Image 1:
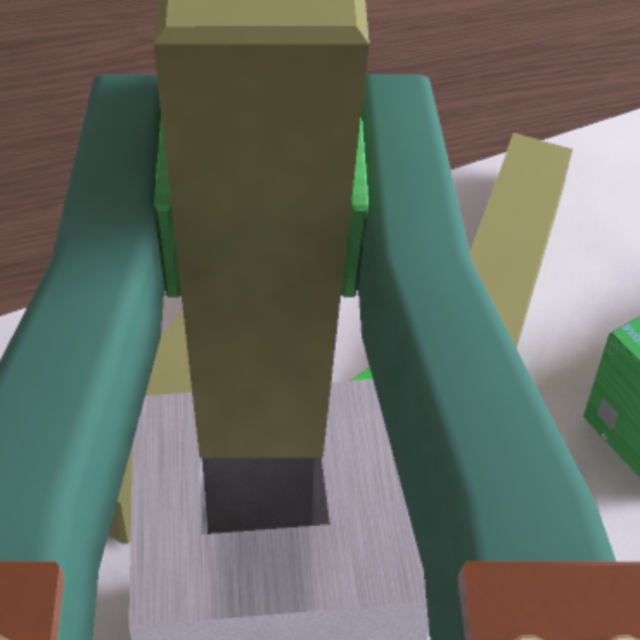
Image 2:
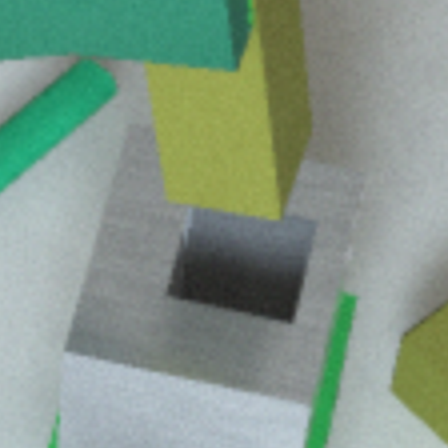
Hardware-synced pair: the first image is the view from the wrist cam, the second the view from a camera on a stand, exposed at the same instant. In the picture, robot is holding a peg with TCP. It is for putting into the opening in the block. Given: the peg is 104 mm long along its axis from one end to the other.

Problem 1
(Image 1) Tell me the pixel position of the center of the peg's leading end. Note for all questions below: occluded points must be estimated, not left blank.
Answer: (261, 400)
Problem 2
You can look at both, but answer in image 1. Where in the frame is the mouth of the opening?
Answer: (261, 470)
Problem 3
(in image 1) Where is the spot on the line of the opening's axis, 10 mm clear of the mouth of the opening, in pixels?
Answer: (260, 441)
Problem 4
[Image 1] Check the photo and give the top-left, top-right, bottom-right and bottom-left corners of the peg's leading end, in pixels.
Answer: (210, 352), (311, 352), (315, 453), (206, 453)
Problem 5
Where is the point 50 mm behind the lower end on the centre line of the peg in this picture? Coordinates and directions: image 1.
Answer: (261, 247)
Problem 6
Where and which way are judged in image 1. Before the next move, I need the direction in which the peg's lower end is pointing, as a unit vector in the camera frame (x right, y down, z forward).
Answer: [0.00, 0.67, 0.74]
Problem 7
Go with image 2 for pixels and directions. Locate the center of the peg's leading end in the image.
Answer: (240, 169)
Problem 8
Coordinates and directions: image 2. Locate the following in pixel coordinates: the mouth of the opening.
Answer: (242, 257)
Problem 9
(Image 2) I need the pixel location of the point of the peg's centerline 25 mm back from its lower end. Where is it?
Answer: (228, 79)
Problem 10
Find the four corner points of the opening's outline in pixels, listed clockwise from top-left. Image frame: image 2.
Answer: (193, 193), (318, 220), (293, 324), (165, 296)
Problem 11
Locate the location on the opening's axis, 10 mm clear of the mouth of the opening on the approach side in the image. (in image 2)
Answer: (247, 226)
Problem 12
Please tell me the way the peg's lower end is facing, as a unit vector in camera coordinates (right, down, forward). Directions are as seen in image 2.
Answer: [0.17, 0.59, 0.79]
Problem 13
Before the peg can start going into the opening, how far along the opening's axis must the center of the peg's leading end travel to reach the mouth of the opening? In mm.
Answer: 26.9 mm
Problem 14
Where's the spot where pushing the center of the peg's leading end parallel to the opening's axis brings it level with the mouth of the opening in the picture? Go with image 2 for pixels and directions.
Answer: (228, 255)
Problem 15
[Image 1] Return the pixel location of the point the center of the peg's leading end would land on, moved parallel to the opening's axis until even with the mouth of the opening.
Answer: (262, 482)
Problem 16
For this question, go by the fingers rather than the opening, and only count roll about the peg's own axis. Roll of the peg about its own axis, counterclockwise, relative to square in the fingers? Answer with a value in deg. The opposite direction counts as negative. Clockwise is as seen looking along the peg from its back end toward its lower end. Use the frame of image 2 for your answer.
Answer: 0.0
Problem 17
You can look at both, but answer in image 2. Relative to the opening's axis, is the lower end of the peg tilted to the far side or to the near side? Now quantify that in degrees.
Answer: near side, 0.8°
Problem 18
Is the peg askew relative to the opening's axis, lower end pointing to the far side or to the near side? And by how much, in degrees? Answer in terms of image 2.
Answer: near side, 0.8°
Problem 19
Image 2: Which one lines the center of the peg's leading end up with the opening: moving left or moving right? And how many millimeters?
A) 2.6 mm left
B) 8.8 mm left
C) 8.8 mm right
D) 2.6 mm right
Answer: D
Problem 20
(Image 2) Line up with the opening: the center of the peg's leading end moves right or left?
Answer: right
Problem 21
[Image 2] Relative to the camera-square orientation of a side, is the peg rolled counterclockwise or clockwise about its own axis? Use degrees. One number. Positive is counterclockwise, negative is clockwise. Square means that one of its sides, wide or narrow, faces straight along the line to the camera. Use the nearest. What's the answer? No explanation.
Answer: -21.8
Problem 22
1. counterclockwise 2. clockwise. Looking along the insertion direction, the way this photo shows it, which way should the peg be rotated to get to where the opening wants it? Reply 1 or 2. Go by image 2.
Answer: 1
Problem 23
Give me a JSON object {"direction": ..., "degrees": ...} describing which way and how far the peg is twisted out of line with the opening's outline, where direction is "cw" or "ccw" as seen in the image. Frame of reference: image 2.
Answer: {"direction": "cw", "degrees": 4.3}
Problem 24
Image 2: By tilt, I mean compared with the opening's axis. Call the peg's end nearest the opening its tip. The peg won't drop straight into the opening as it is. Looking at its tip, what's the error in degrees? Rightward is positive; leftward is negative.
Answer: +9.3°
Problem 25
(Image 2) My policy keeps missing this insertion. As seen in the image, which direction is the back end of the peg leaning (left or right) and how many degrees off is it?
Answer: Left, 9.3 degrees
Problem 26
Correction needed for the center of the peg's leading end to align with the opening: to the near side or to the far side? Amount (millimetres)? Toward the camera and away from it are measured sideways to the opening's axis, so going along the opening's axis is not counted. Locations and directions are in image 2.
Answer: near side, 0.1 mm
